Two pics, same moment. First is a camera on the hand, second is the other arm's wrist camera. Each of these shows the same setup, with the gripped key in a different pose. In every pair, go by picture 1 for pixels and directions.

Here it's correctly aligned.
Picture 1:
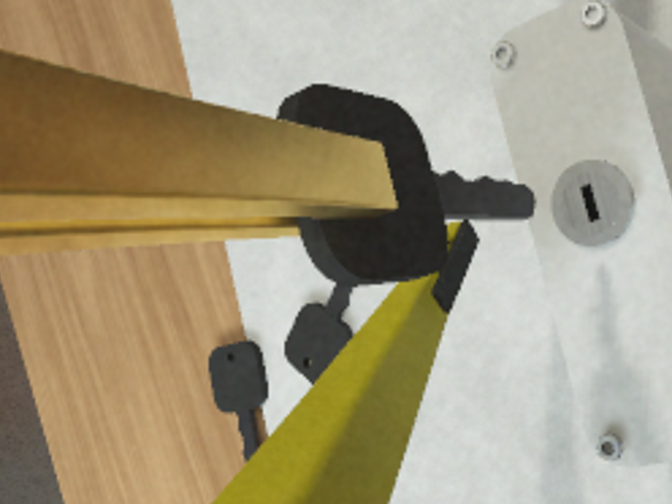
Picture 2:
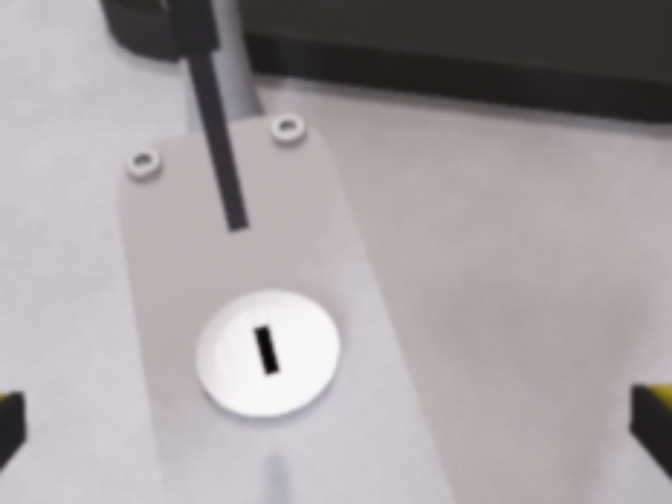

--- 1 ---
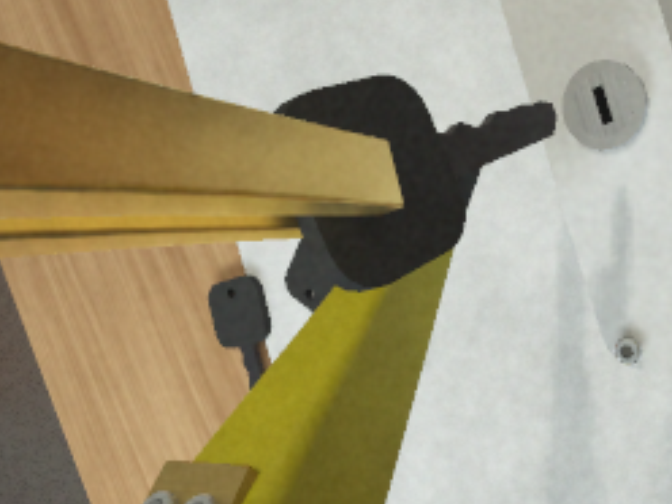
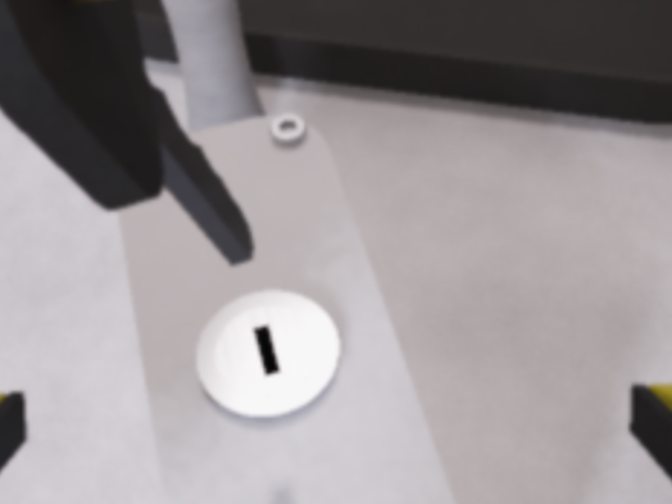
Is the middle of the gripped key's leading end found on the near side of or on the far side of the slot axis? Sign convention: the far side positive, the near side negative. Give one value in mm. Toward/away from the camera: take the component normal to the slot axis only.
-2.0
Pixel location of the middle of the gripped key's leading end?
(549, 111)
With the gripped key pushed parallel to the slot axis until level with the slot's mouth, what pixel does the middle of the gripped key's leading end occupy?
(607, 121)
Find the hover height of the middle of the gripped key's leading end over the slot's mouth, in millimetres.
30.0 mm
